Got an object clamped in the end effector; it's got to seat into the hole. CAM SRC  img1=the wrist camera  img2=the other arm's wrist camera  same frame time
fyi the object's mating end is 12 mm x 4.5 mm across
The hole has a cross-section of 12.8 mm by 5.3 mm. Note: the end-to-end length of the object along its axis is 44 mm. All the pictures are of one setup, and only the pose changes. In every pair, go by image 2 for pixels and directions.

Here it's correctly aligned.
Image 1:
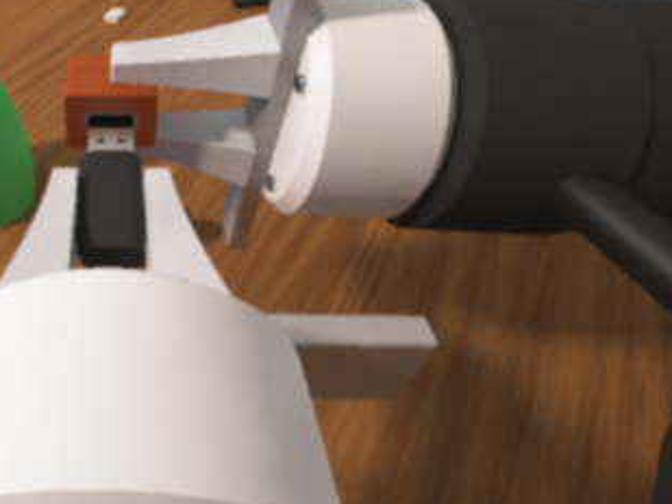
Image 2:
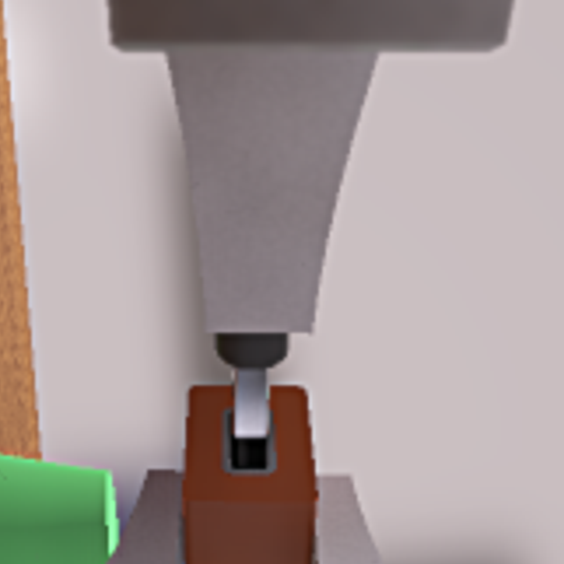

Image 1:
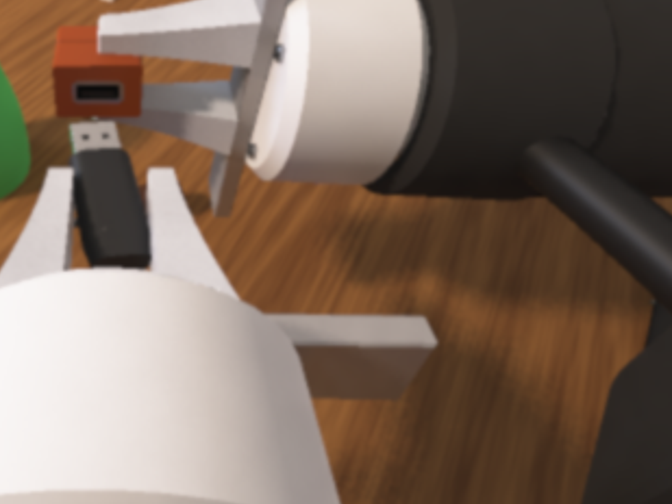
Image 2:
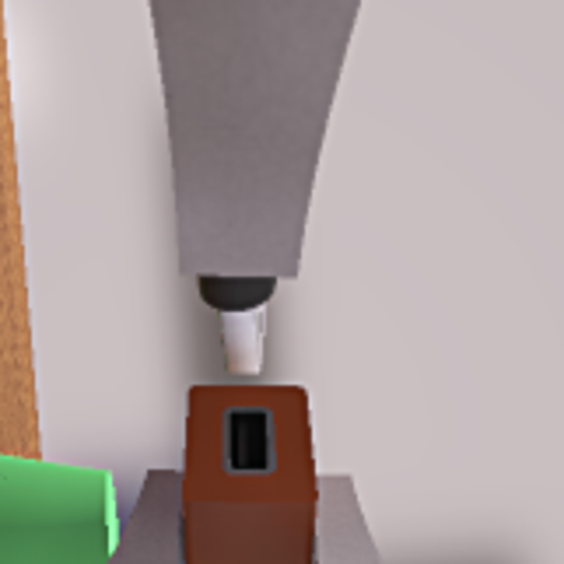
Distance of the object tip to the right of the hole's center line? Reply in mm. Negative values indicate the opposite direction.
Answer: -0.7

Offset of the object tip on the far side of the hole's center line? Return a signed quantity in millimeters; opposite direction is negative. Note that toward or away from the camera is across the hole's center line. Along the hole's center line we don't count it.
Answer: 1.4

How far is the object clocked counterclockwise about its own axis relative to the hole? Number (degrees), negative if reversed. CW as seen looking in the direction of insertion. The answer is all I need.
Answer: -4

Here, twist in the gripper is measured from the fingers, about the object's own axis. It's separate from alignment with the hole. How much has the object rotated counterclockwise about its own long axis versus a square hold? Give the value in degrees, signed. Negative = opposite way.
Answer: -5

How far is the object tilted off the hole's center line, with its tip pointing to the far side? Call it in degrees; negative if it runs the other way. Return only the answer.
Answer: 10
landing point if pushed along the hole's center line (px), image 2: (244, 433)

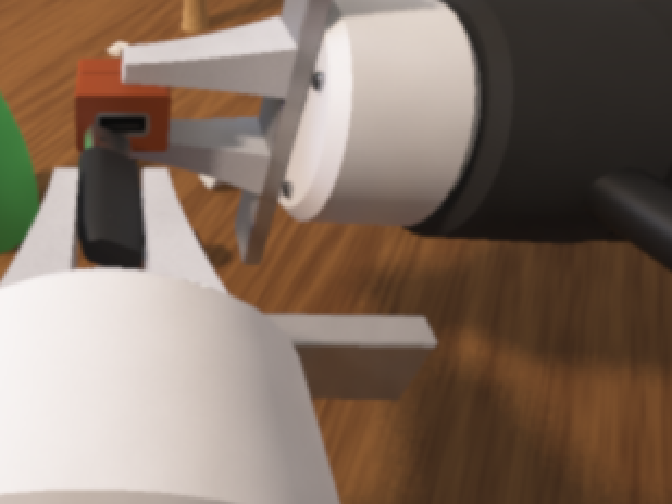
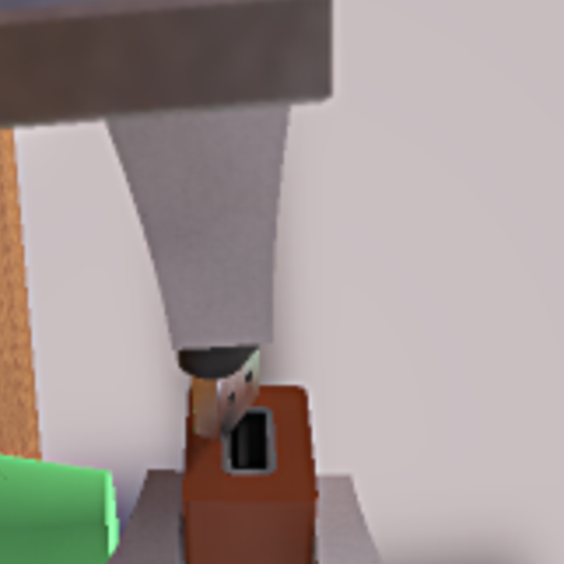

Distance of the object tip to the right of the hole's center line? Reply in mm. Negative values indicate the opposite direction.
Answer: -3.0

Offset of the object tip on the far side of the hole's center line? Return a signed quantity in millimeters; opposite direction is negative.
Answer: 4.0

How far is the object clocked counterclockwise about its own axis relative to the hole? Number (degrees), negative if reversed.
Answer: -28

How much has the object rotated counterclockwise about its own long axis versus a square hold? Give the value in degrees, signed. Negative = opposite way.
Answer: -28

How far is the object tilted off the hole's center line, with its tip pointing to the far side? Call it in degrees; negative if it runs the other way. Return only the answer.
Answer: 2
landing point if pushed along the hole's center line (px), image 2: (228, 421)

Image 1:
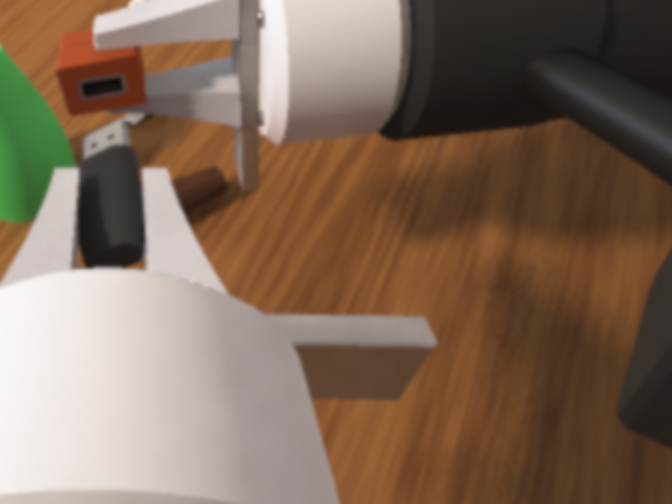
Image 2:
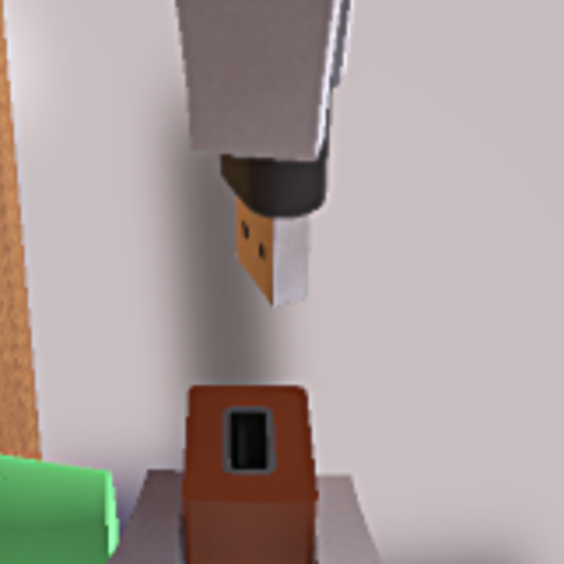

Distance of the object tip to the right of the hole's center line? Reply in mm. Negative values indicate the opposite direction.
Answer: 2.2

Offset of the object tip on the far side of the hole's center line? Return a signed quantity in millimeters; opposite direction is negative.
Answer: -1.8

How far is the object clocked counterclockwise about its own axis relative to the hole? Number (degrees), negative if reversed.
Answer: 20

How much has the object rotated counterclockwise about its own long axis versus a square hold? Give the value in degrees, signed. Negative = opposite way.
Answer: 32

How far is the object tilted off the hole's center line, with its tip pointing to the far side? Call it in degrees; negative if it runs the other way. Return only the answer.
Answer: 2
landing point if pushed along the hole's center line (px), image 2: (263, 448)

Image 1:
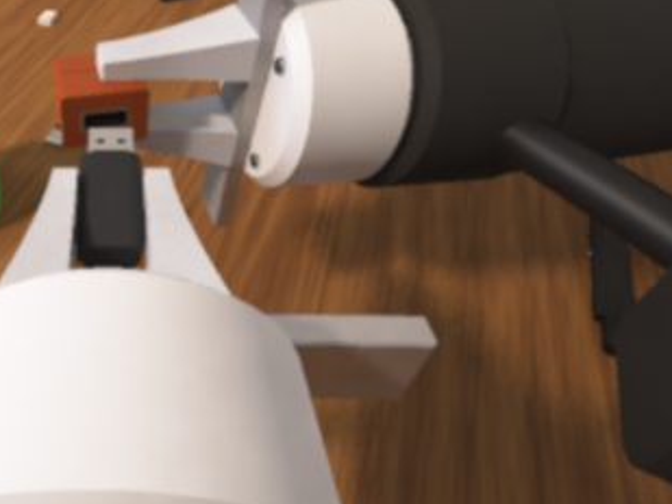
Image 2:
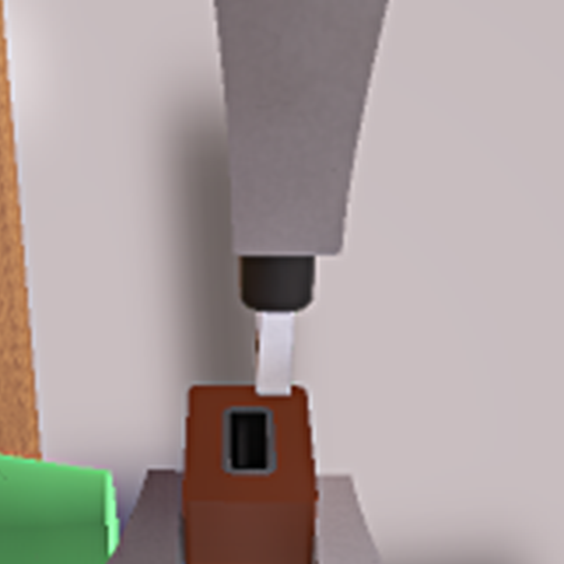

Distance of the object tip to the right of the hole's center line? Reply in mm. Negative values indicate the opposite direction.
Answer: 2.9

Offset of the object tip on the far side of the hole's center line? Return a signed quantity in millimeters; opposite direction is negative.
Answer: 0.5

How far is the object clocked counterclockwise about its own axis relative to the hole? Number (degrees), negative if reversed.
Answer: 0

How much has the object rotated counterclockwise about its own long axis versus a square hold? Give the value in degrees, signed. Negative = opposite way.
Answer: 0

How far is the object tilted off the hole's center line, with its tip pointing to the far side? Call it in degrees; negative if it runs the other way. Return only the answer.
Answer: -10
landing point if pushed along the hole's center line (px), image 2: (269, 438)

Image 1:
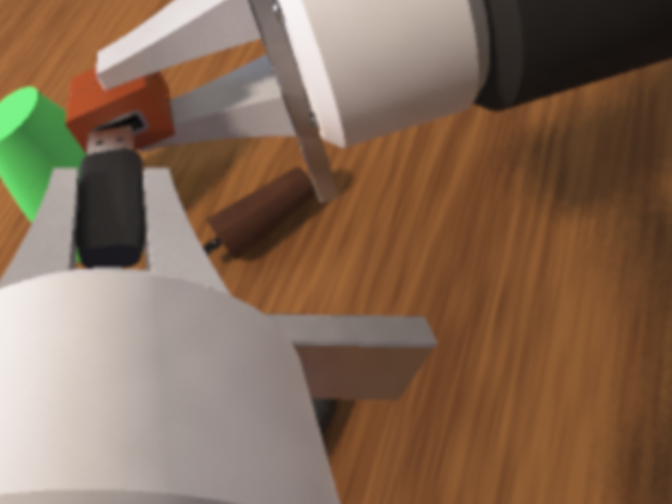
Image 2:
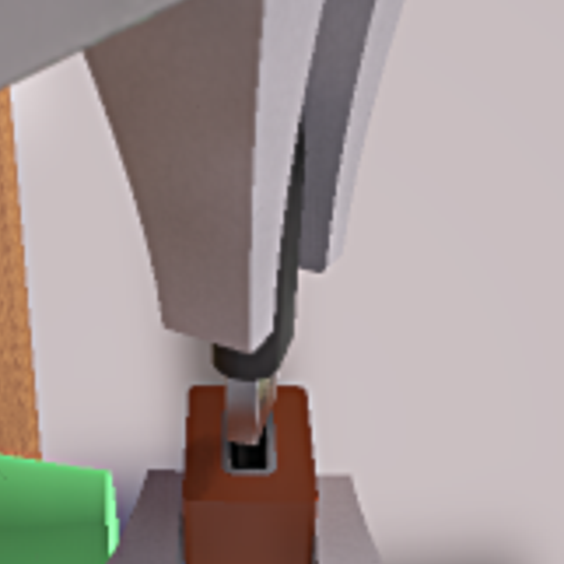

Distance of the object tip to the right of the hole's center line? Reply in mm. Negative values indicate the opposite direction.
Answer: 0.3

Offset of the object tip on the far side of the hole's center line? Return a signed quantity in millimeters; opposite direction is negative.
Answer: 2.5

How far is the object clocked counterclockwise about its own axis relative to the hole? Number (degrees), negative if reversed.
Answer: -17

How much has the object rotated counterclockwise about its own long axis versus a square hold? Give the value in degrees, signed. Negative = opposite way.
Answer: 12

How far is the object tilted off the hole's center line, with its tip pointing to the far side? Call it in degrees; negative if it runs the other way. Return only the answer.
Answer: 0
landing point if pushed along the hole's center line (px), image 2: (251, 428)
